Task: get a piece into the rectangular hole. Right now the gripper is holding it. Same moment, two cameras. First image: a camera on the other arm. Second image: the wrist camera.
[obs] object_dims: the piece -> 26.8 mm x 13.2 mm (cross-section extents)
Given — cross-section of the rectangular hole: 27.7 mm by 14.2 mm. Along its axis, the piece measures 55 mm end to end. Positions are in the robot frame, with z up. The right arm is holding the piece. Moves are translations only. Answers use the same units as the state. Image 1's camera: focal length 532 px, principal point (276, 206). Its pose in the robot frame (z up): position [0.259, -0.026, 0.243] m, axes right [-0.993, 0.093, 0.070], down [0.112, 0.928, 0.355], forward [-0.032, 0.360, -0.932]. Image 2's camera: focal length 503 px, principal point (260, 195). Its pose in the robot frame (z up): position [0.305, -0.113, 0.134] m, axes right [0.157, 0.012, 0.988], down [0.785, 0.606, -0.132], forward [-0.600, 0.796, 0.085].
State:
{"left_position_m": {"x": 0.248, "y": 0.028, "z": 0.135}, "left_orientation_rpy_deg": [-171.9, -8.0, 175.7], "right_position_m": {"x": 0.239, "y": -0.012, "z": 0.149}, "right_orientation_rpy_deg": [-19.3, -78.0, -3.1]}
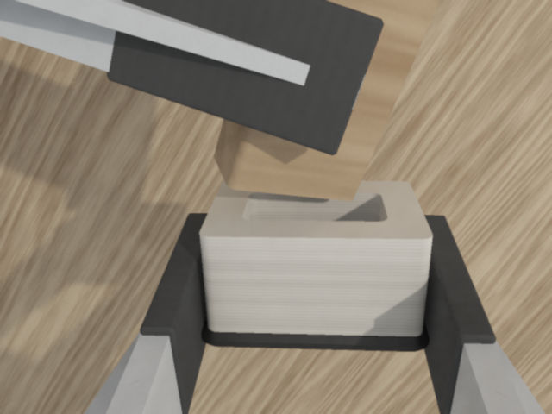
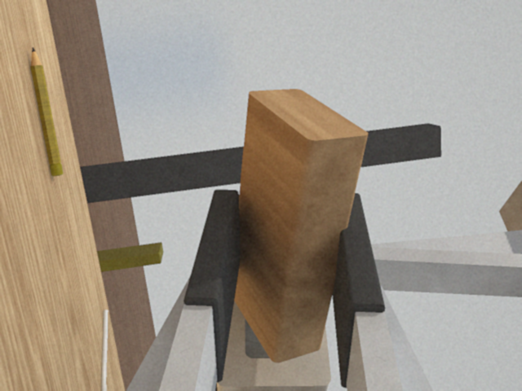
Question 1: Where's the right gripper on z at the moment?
0.149 m
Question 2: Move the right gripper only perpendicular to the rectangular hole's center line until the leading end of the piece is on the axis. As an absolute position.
{"x": 0.233, "y": -0.012, "z": 0.150}
